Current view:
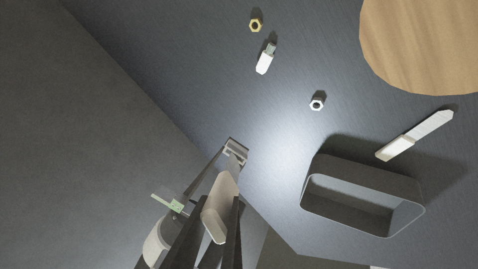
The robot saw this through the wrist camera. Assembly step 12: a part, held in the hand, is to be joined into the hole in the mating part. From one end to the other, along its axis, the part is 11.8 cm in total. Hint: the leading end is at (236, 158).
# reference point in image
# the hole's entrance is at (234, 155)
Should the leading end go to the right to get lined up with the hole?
no

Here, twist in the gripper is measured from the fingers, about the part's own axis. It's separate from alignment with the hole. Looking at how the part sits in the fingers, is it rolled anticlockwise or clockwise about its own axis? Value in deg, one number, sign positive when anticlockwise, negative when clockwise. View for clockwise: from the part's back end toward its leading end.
28.2

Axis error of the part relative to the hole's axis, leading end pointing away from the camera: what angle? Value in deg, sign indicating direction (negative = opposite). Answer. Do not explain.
-1.1

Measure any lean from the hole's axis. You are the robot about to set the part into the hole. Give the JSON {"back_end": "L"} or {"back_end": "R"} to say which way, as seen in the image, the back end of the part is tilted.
{"back_end": "L"}

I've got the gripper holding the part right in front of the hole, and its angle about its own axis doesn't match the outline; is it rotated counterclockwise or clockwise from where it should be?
It's rotated 29.0° clockwise from where it should be.

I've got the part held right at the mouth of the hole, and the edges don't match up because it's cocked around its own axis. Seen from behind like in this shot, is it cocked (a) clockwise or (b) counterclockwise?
a

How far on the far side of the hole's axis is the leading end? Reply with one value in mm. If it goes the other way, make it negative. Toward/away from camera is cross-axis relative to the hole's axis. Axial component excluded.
0.4

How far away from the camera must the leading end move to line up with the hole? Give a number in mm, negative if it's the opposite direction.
-0.4
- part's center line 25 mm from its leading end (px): (233, 166)
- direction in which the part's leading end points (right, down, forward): [0.06, -0.23, 0.97]
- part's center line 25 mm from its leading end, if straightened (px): (234, 166)
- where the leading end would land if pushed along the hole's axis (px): (236, 156)
